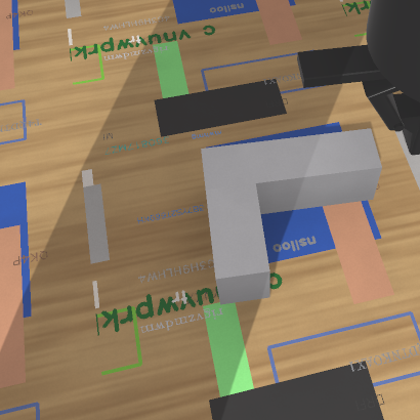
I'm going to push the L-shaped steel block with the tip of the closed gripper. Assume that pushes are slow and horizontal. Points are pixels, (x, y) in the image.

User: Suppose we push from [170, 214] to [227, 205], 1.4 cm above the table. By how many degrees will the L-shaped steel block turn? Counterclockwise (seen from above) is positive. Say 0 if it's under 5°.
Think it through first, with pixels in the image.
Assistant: In the image, it goes mostly right.
The center of mass is at [272, 198].
The push's line passes through the center of mass.
Pushing right, through the center of mass, slides it with almost no turn.
Answer: 0
